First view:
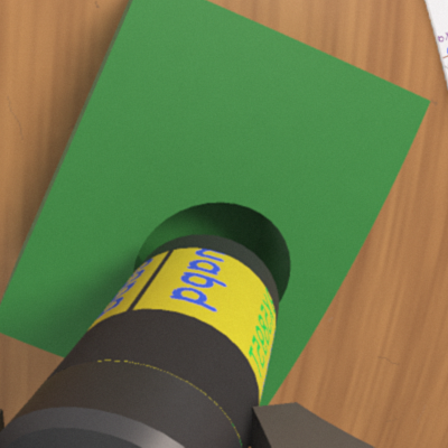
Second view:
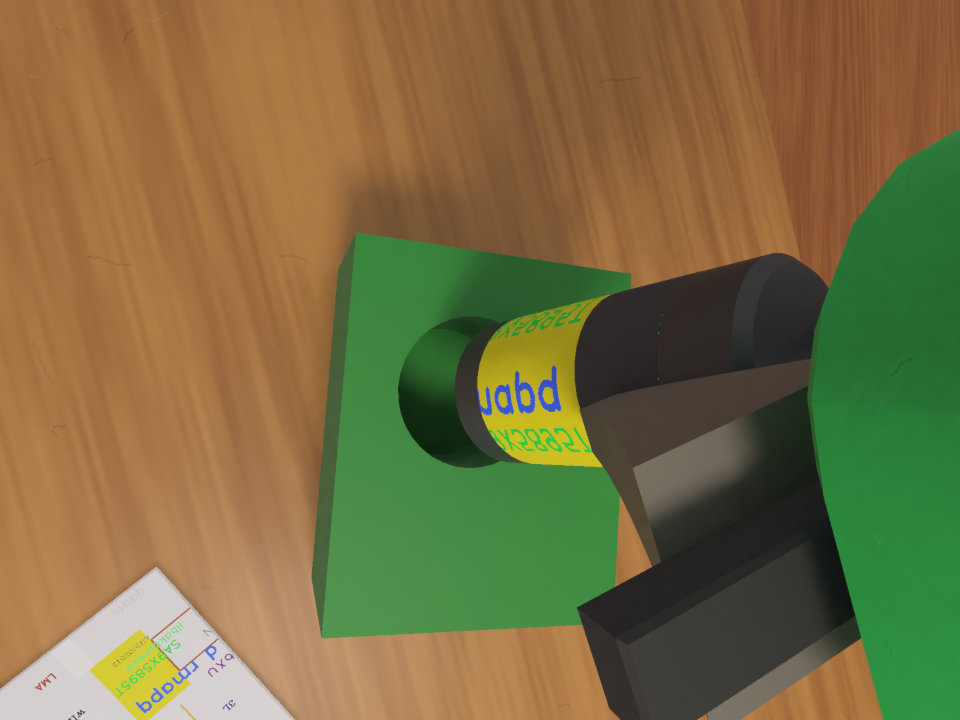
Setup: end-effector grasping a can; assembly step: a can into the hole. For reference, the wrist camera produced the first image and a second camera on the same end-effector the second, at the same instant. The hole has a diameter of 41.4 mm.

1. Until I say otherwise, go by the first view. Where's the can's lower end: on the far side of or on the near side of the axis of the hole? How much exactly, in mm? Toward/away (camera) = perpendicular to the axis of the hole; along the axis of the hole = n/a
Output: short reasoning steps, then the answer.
The first view: leading end at (205, 299), hole at (213, 276)
The second view: leading end at (508, 392), hole at (473, 391)
Let g be the gap along the axis, d the offset away from the first view's camera, and s the offset to the right in the first view
s ≈ -3.4 mm
In the first view it looks 4.9 mm out along the axis: 0.46 g + 0.89 d + 0.02 s = 4.9
In the second view it looks 8.7 mm out along the axis: 0.3 g - 0.57 d - 0.76 s = 8.7
Solving: g = 15.6 mm, d = -2.5 mm
Final answer: 2.5 mm to the near side
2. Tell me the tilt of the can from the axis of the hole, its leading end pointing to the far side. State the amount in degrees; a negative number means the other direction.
+7
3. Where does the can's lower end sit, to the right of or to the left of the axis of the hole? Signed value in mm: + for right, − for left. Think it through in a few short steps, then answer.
Leading end at (205, 299), hole at (213, 276)
Gap along the axis ≈ 15.6 mm
Pushed straight in, it lands at (198, 271)
Its miss has a component of 13.2 px left
Scale that way ≈ 3.9 px/mm
Offset = 13.2 / 3.9 = 3.4 mm
Final answer: -3.4
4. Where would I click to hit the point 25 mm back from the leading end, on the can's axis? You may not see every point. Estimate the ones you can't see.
(181, 350)
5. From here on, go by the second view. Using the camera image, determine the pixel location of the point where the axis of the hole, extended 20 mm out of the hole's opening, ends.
(498, 392)
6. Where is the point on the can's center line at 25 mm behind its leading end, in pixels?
(579, 384)
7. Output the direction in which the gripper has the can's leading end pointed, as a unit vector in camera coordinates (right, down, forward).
[-0.59, 0.11, 0.80]
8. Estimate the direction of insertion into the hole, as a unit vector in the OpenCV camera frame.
[-0.31, 0.05, 0.95]
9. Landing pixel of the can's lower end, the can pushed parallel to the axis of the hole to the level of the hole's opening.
(487, 391)
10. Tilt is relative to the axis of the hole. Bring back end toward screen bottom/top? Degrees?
Toward screen bottom, 4°
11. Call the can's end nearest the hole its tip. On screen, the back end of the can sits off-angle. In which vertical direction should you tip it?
Down
